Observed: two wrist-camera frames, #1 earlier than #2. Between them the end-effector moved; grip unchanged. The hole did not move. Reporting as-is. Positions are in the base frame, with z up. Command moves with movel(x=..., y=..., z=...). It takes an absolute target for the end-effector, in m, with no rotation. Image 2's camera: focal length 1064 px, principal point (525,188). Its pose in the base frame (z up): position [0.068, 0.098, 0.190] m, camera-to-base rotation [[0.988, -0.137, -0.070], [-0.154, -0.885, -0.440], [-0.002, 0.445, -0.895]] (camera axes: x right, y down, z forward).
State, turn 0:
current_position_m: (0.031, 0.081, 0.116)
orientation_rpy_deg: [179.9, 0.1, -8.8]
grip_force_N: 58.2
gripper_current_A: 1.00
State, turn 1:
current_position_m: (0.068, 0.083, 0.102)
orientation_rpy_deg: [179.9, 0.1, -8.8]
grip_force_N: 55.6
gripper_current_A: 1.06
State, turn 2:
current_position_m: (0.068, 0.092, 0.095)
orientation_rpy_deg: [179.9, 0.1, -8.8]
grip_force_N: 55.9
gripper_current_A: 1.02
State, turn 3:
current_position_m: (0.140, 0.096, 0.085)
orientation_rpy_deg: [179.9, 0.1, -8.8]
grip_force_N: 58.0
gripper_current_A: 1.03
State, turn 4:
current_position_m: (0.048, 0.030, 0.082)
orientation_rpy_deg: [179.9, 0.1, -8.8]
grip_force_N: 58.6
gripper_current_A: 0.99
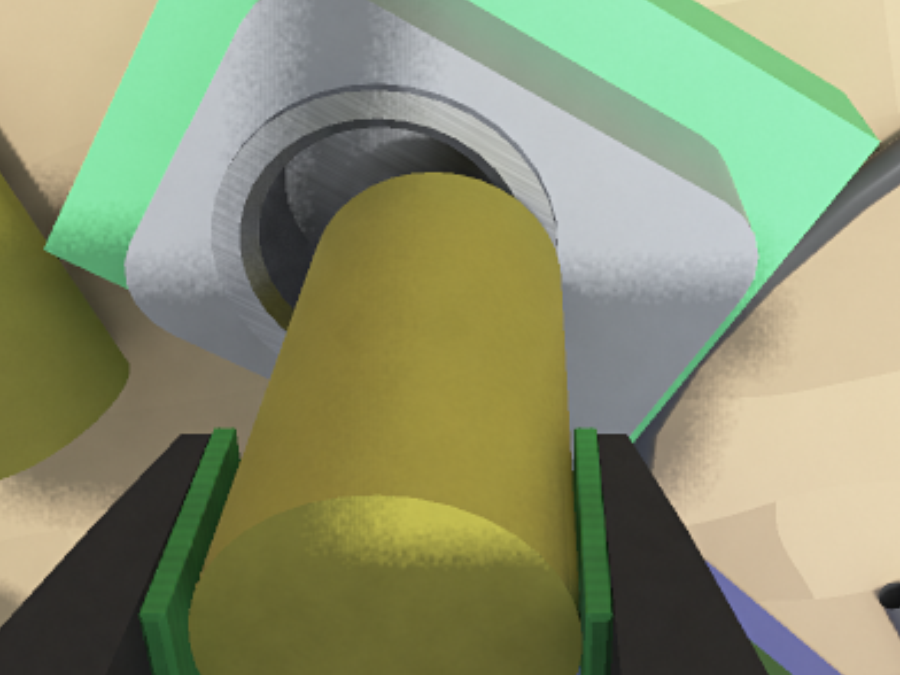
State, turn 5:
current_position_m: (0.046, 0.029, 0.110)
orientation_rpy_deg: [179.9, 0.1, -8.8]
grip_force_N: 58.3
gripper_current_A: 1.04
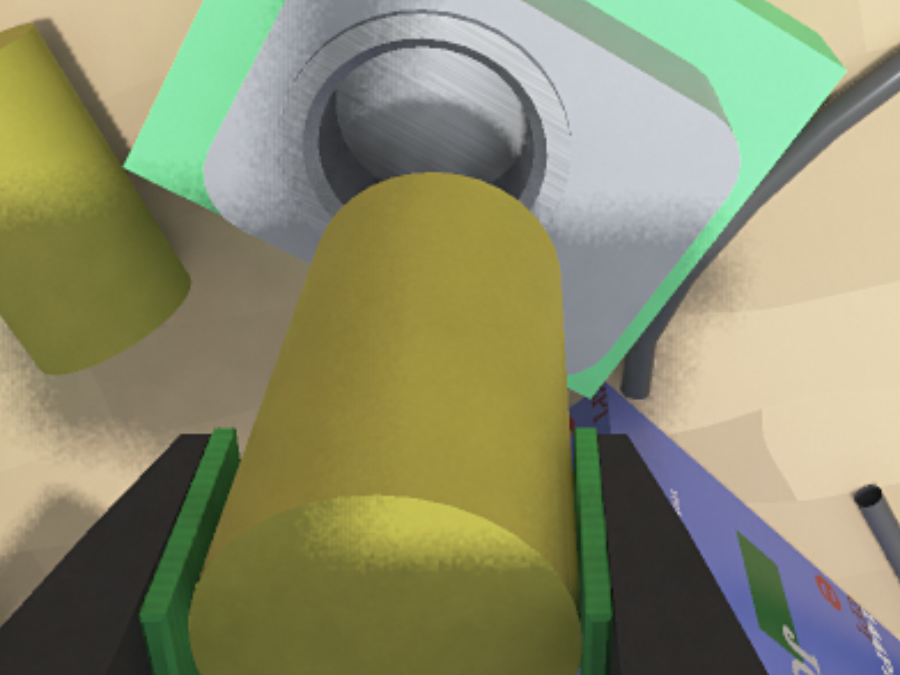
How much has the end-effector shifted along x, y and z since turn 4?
(-0.002, -0.001, 0.028)
